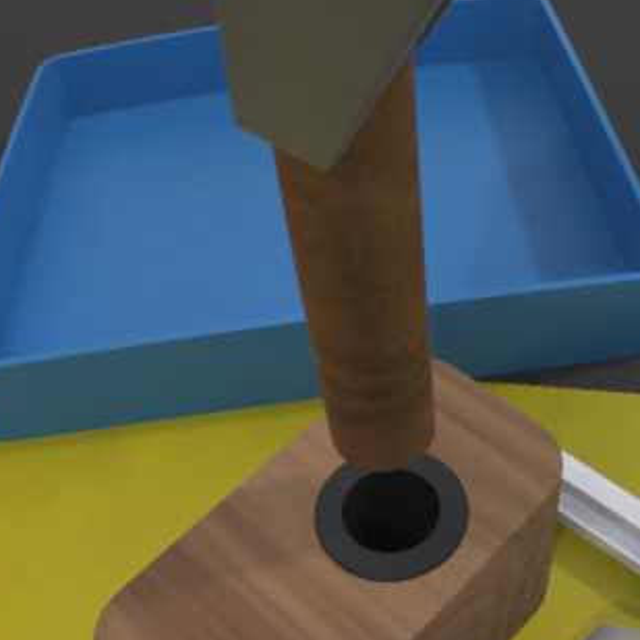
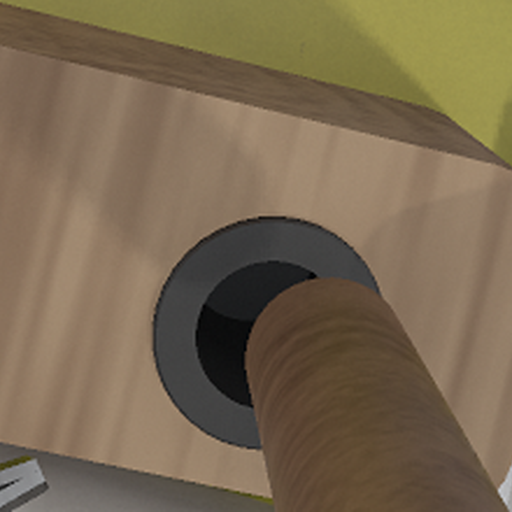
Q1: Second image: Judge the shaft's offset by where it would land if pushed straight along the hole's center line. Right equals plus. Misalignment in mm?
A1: 5.0 mm

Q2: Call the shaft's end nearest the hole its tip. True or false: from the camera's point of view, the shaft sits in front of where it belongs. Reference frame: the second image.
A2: True
